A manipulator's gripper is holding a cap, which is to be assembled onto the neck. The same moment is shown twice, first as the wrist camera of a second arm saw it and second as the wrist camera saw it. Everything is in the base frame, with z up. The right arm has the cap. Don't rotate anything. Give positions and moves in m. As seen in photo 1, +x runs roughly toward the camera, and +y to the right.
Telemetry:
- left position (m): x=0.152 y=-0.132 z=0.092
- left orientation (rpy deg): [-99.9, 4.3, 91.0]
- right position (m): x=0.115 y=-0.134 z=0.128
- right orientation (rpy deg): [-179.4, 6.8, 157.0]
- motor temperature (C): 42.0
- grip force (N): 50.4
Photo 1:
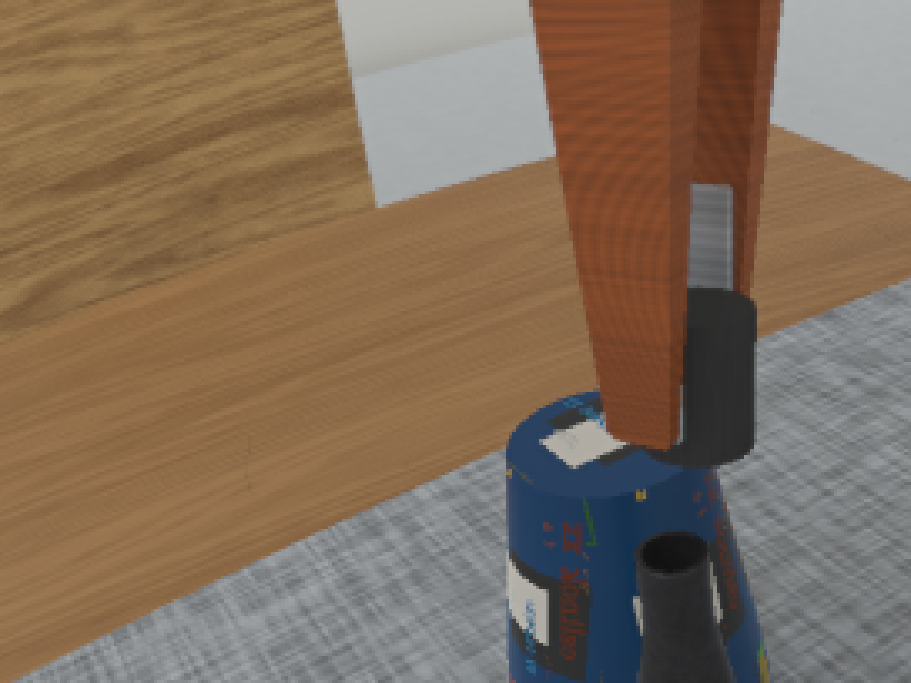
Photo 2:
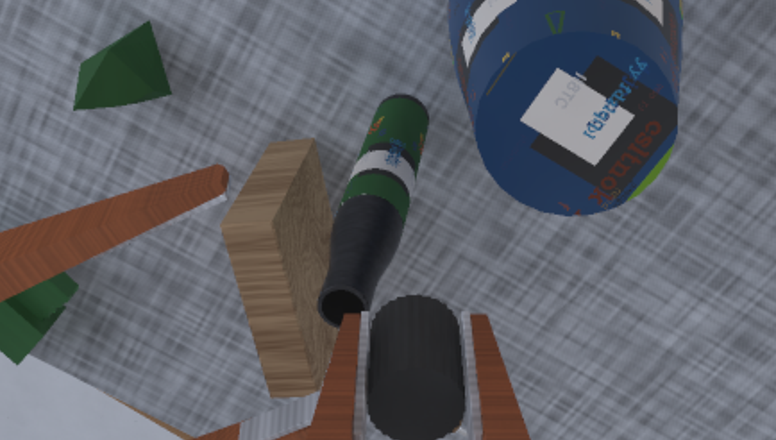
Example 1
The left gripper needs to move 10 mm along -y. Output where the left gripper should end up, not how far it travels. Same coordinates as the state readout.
x=0.152 y=-0.142 z=0.092
